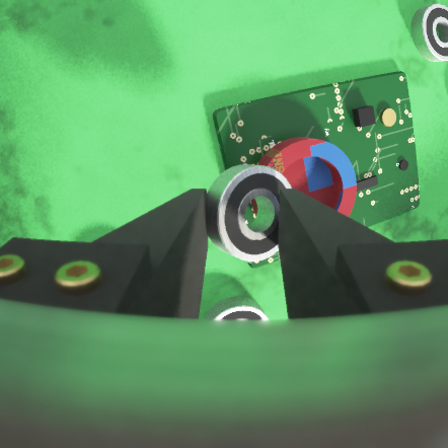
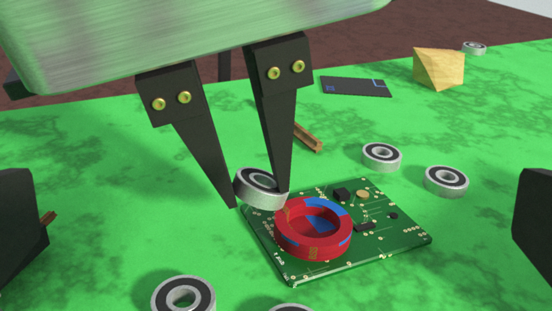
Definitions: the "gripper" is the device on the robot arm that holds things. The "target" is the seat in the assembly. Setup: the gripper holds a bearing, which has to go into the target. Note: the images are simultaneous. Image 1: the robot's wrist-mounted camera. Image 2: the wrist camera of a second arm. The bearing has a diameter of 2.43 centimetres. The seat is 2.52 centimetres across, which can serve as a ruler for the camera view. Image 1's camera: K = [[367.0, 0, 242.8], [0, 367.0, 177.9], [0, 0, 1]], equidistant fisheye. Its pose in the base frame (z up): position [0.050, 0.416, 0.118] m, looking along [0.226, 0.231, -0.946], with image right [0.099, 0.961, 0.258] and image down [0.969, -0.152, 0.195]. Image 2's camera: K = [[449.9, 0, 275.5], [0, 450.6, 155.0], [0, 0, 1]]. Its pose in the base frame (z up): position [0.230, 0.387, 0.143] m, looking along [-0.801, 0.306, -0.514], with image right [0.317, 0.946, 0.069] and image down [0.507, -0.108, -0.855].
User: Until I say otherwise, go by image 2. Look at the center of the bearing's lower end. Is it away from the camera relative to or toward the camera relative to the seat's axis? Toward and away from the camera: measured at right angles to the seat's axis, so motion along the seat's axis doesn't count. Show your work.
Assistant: Image 2: leading end at (257, 194), seat at (313, 219)
Image 1: leading end at (243, 210), seat at (310, 194)
Let g be the gap along the axis, d the offset away from image 2's camera, and s the offset to the right in image 2
s ≈ -26.0 mm
In image 2 it looks 6.8 mm out along the axis: 0.78 g + 0.62 d + 0.05 s = 6.8
In image 1 it looks 12.2 mm across the axis (down is positive): -0.98 d - 0.21 s = 12.2
Solving: g = 15.9 mm, d = -6.9 mm
Final answer: Toward
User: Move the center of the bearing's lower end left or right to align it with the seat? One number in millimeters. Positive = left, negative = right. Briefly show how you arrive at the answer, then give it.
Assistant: Leading end at (257, 194), seat at (313, 219)
Gap along the axis ≈ 15.7 mm
Pushed straight in, it lands at (255, 223)
Its miss has a component of 57.0 px left
Scale that way ≈ 2.19 px/mm
Offset = 57.0 / 2.19 = 26.0 mm
Final answer: -26.0
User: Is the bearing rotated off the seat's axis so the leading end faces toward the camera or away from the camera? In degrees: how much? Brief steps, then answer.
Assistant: If it were straight, the bearing would be seen about 54° from end-on
It's seen about 65° from end-on
Its back end leans 65 - 54 = 11° away from the camera, so its leading end points toward the camera
Final answer: Toward, 11 degrees
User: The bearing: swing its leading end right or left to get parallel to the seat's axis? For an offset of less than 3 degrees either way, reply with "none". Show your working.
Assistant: Leading end at (257, 194)
10 mm back along its center line: (265, 175)
If it were straight, that would be at (258, 175)
The difference has a component of 6.6 px right
At about 2.36 px/mm, that's 6.6 / 2.36 = 2.8 mm
Its back end leans asin(2.8 / 10) = 16° that way, so its leading end points left
Final answer: Right
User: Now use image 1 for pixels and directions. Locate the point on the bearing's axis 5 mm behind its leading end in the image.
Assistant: (254, 213)
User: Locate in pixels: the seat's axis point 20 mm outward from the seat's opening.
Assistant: (340, 210)
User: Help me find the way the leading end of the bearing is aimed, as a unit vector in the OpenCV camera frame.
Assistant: [-0.56, -0.06, 0.83]
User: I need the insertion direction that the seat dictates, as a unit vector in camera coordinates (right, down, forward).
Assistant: [-0.26, -0.19, 0.95]
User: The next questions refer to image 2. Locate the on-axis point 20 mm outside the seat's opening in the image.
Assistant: (318, 184)
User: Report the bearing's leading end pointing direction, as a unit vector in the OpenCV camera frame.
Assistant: [-0.36, 0.88, 0.33]
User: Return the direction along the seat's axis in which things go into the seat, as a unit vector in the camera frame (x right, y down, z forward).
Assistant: [-0.07, 0.85, 0.51]
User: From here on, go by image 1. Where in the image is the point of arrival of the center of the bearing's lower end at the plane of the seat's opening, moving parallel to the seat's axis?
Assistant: (230, 196)
